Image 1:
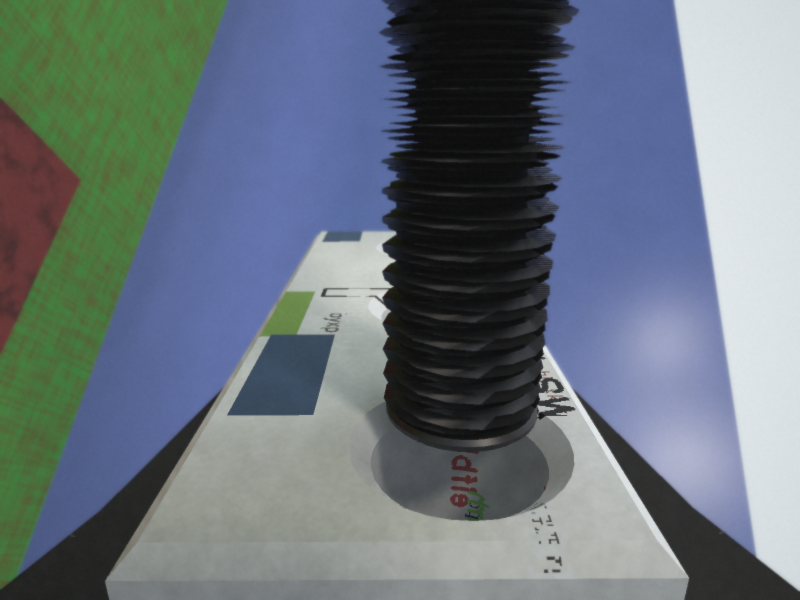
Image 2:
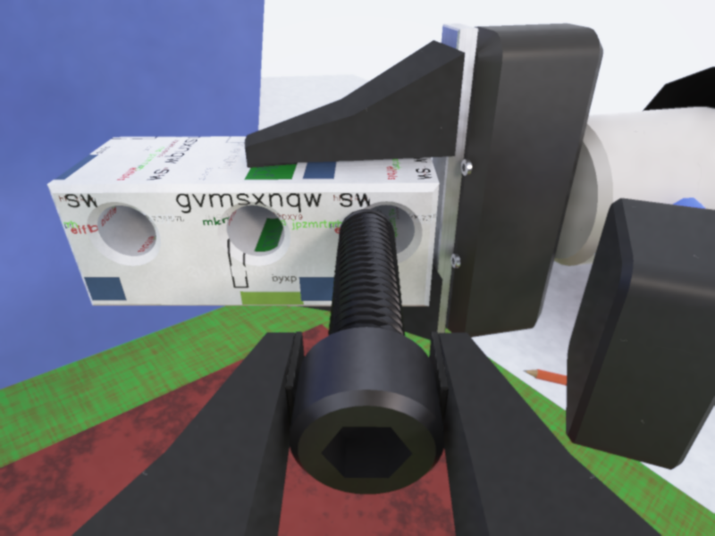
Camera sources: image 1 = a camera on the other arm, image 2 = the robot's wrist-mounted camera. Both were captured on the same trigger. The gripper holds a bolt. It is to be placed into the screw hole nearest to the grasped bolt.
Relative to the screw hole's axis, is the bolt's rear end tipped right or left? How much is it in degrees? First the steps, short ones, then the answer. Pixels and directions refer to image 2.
Tip at (366, 232)
50 mm back along its center line: (366, 353)
If it were straight, that would be at (366, 353)
The difference has a component of 0.1 px right
At about 5.1 px/mm, that's 0.1 / 5.1 = 0.0 mm
Its rear end leans asin(0.0 / 50) = 0° that way
Answer: 0 degrees
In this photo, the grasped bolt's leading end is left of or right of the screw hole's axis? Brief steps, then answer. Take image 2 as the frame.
Tip at (366, 232), screw hole at (385, 234)
Gap along the axis ≈ 0.2 mm
Pushed straight in, it lands at (366, 232)
Its miss has a component of 19.0 px left
Scale that way ≈ 3.54 px/mm
Offset = 19.0 / 3.54 = 5.4 mm
Answer: left
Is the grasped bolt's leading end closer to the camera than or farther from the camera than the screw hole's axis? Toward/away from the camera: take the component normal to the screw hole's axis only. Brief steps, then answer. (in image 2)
Image 2: tip at (366, 232), screw hole at (385, 234)
Image 1: tip at (460, 410), screw hole at (459, 442)
Let g be the gap along the axis, d the offset away from image 2's camera, and s the offset to the right in image 2
s ≈ -5.4 mm
In image 2 it looks -0.9 mm out along the axis: 0.48 g + 0.88 d + 0.04 s = -0.9
In image 1 it looks 3.2 mm out along the axis: 0.83 g - 0.1 d - 0.55 s = 3.2
Solving: g = 0.2 mm, d = -0.9 mm
Answer: closer
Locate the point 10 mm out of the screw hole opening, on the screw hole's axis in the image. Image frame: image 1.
(463, 344)
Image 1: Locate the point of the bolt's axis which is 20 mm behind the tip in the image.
(468, 217)
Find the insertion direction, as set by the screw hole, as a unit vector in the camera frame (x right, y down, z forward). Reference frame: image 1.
[0.00, 0.94, 0.34]
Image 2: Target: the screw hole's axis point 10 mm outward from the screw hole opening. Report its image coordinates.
(386, 252)
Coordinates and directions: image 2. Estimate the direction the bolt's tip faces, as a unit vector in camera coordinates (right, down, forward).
[0.02, -0.53, 0.85]
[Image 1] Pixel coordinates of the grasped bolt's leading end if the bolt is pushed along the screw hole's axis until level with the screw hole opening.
(460, 411)
